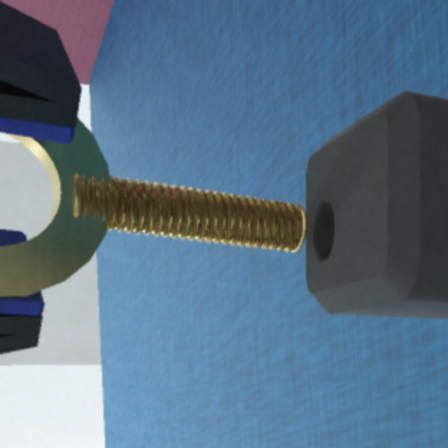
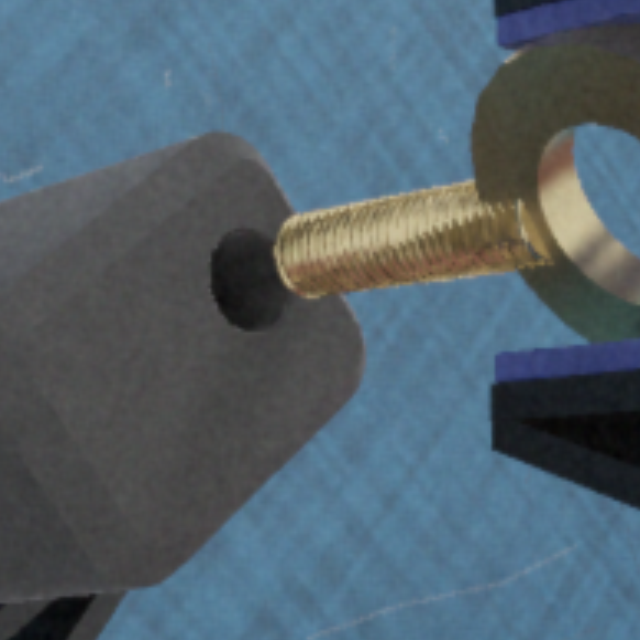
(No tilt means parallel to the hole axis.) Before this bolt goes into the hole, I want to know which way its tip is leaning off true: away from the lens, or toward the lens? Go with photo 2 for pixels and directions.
Away from the lens
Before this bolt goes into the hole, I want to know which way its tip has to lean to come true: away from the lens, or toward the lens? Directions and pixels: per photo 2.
Toward the lens
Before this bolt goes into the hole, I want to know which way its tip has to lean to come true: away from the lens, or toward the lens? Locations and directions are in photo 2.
Toward the lens
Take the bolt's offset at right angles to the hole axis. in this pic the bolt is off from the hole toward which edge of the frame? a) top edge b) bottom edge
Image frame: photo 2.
a
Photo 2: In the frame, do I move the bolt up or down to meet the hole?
down
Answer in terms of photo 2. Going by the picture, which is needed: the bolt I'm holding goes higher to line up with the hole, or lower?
lower
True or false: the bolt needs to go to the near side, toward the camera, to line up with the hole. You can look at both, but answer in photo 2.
True
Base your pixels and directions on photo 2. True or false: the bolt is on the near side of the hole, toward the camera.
False
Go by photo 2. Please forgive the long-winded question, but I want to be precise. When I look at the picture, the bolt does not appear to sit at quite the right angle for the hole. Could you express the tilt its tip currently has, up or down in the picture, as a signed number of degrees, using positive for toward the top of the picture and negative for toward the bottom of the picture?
+3°
